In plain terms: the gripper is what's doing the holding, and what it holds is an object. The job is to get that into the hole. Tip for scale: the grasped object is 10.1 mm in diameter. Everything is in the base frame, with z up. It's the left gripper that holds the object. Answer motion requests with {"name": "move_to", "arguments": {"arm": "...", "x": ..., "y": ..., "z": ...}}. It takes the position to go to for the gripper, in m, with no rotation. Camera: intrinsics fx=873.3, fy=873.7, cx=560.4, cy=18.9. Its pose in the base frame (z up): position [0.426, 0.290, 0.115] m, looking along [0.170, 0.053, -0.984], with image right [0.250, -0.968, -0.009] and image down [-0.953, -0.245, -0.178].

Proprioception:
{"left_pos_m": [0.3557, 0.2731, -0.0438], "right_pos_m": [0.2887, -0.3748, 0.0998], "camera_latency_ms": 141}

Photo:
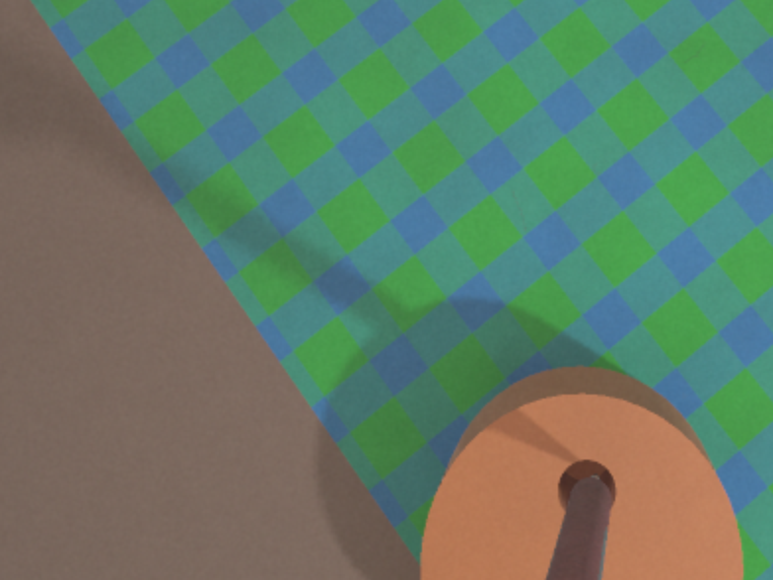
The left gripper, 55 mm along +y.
{"name": "move_to", "arguments": {"arm": "left", "x": 0.3557, "y": 0.3281, "z": -0.0438}}
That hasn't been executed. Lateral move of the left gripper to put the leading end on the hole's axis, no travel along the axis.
{"name": "move_to", "arguments": {"arm": "left", "x": 0.3507, "y": 0.2742, "z": -0.0438}}
